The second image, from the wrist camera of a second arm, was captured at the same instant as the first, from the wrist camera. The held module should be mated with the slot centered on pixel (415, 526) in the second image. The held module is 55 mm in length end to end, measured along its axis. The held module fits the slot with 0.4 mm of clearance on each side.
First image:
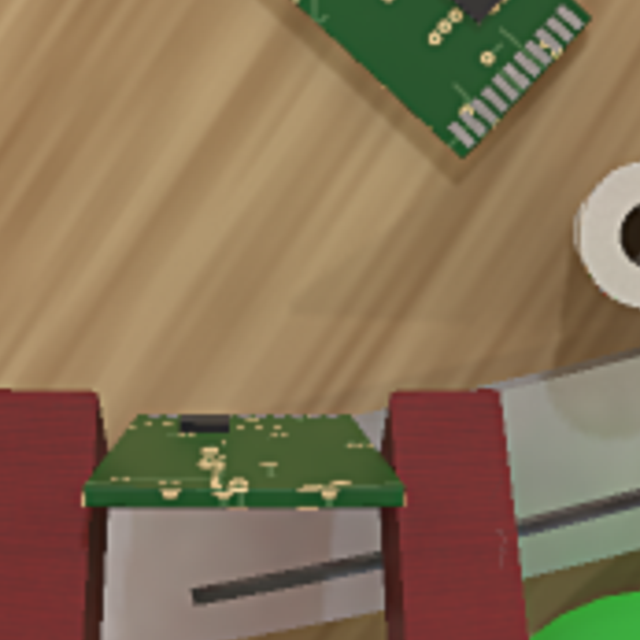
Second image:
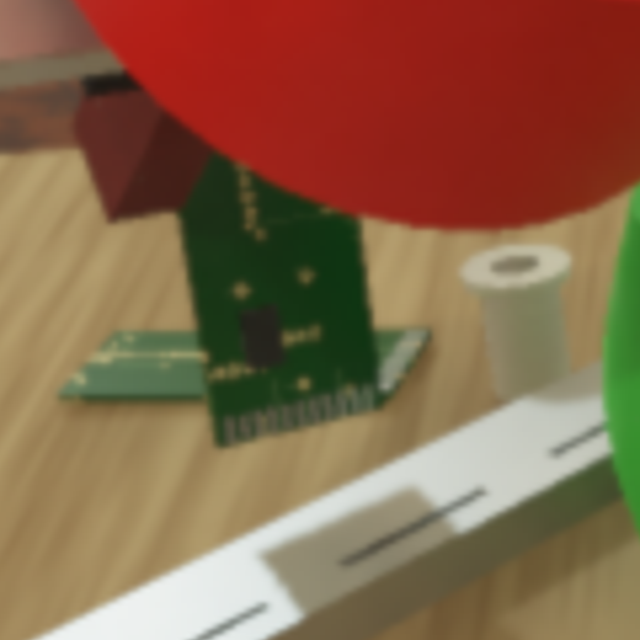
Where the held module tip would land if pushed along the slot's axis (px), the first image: (250, 410)
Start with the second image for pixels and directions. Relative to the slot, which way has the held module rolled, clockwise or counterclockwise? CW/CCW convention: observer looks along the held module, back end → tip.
Clockwise
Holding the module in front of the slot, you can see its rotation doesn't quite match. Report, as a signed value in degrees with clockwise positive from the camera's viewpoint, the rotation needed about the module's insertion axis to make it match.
-13 degrees
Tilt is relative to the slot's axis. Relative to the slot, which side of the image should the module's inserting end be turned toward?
Right
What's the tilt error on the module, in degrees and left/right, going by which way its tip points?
4° left
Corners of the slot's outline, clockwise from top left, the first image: (189, 588), (388, 548), (393, 566), (194, 606)
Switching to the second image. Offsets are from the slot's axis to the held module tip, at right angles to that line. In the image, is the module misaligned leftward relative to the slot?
Yes
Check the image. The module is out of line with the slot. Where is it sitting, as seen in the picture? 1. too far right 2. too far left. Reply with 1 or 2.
2
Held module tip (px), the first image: (244, 421)
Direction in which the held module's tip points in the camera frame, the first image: [0.00, 0.14, 0.99]
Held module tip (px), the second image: (301, 427)
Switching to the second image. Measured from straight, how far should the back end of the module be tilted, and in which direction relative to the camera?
5°, toward the camera
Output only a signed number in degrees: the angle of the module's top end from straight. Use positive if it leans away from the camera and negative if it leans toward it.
5
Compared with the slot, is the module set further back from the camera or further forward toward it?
Further back
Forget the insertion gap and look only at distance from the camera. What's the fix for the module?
Move it toward the camera.
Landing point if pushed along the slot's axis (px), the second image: (313, 484)
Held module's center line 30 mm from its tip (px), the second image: (270, 210)
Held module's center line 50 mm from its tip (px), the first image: (244, 489)
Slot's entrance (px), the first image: (290, 578)
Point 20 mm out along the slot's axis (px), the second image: (388, 389)
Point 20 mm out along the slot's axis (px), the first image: (280, 627)
